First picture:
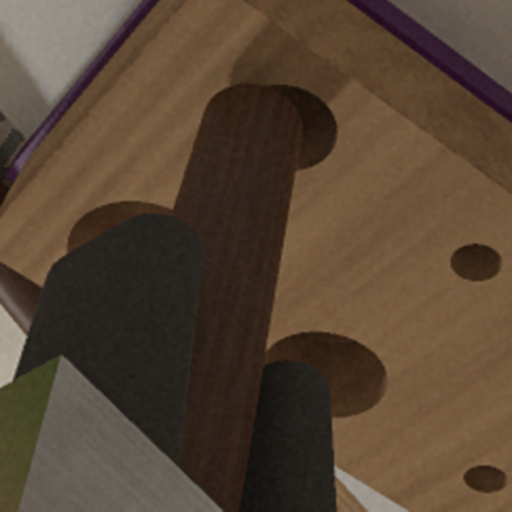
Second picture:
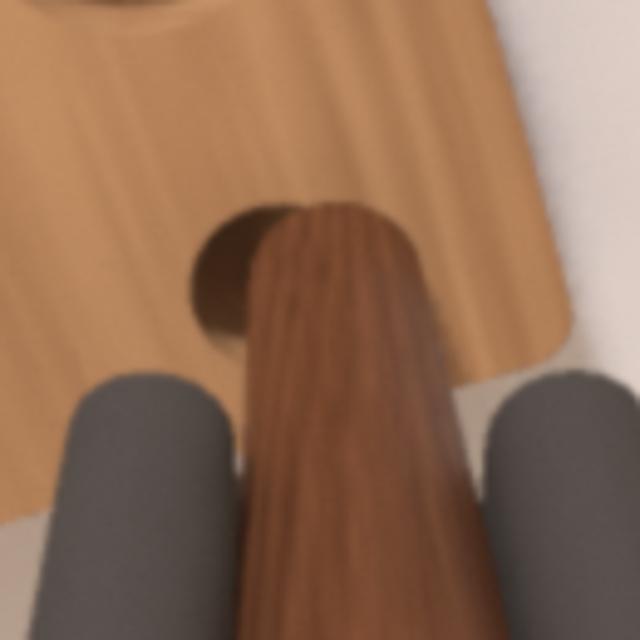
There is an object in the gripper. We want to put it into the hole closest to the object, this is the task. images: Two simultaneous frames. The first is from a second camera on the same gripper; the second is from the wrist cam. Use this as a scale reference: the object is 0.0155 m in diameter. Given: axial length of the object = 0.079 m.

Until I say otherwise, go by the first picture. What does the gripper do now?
Move the object 4.9 mm right and 2.1 mm away from the camera. Then slide it straight in.
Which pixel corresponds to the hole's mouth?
[283, 129]
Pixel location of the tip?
[253, 120]
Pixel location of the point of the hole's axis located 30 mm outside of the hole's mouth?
[256, 268]
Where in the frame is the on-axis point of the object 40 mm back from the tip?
[204, 322]
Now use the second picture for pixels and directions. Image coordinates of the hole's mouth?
[281, 290]
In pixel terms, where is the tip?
[336, 278]
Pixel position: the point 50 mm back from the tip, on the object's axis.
[364, 581]
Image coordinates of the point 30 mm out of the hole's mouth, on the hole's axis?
[282, 440]
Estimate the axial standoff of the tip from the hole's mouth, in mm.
2.3 mm
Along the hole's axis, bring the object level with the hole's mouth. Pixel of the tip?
[335, 269]
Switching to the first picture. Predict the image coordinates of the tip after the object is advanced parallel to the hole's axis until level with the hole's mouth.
[255, 112]
